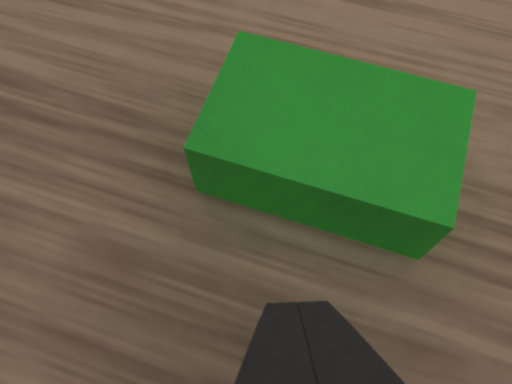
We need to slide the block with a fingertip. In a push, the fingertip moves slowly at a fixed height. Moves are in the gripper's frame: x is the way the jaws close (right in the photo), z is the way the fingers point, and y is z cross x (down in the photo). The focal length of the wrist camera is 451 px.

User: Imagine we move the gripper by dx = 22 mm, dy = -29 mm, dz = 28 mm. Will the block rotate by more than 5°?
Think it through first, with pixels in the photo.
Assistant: The push goes from [296, 315] to [363, 166].
In the photo, it goes mostly up.
The center of mass is at [327, 143]. Projected to the push's height, it's at [329, 135].
The push's line passes right of the center of mass.
Pushing up, right of the center of mass, turns it counterclockwise.
Answer: Yes.
